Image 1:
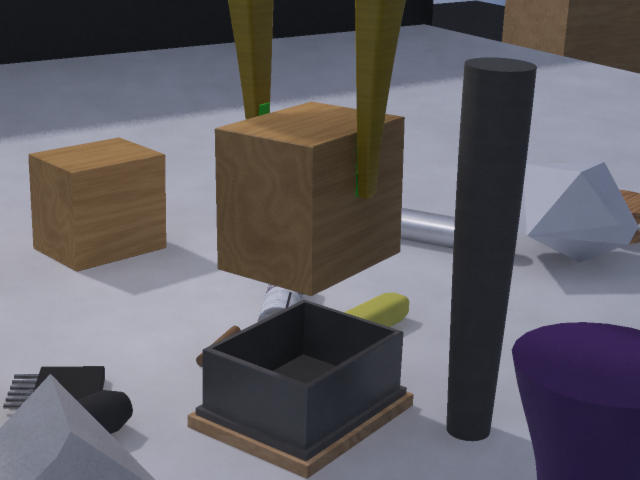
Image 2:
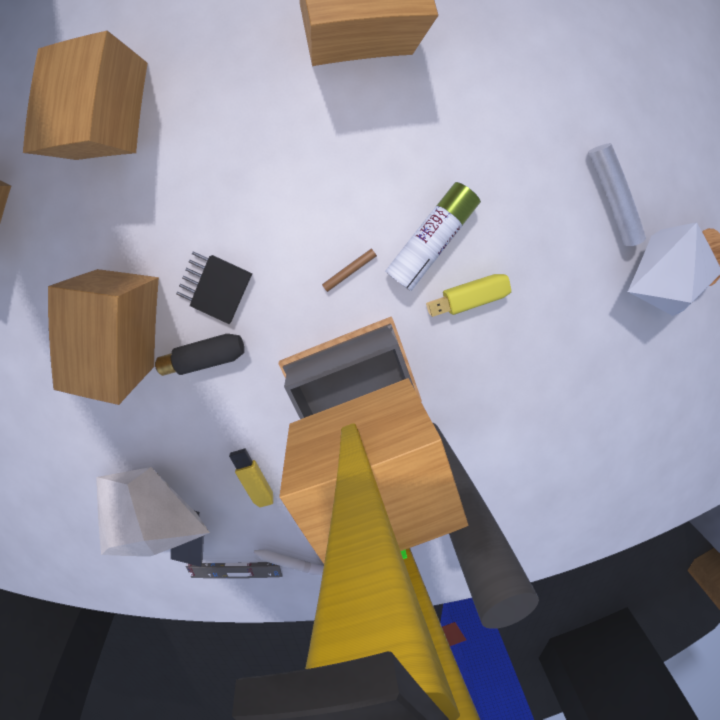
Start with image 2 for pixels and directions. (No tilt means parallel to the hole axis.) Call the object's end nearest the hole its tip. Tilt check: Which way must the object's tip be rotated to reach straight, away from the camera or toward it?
The tip must be rotated 2° toward the camera.

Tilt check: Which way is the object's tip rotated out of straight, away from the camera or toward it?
The tip is rotated 2° away from the camera.

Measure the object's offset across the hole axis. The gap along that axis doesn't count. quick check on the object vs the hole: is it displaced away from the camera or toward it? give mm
away from the camera, 1.4 mm

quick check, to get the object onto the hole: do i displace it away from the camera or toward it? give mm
toward the camera, 1.4 mm
